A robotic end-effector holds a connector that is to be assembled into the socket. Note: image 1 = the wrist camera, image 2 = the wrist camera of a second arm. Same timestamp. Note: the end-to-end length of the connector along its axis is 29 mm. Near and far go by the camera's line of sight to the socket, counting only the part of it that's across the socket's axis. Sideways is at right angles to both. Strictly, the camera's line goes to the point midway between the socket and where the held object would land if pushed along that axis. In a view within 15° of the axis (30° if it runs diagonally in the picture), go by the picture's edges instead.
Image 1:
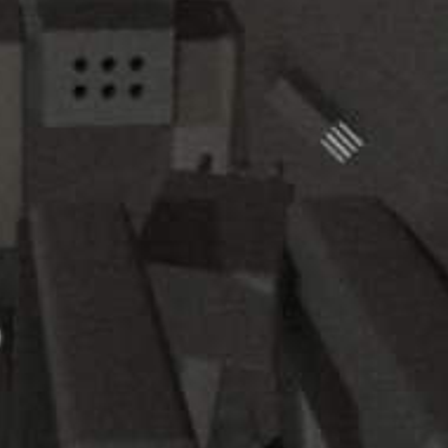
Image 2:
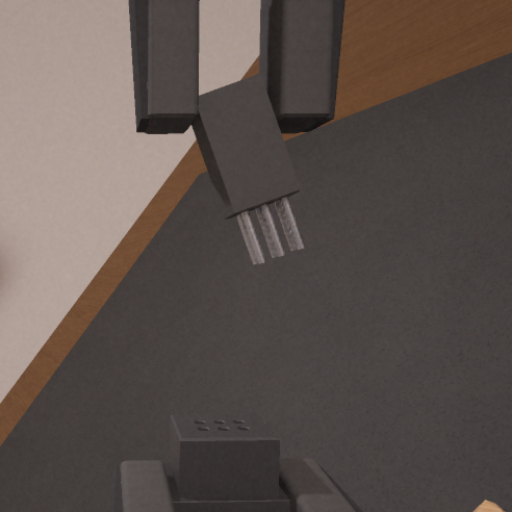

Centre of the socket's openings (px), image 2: (221, 425)
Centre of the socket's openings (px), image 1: (109, 78)
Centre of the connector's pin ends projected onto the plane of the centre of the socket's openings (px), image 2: (274, 423)
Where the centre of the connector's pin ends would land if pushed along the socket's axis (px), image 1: (185, 73)
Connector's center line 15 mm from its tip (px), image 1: (222, 240)
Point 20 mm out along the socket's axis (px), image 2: (223, 312)
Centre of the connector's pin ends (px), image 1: (241, 180)
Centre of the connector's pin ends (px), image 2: (278, 256)

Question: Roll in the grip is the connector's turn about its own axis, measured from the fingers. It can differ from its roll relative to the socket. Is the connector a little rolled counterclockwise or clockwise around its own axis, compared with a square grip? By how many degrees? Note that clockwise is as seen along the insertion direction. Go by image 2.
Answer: 1° clockwise

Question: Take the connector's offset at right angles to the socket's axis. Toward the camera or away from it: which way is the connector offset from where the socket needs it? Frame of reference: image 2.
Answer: Away
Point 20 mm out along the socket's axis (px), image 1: (132, 145)
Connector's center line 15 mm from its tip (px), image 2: (250, 173)

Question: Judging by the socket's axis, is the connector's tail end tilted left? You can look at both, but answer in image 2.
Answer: Yes
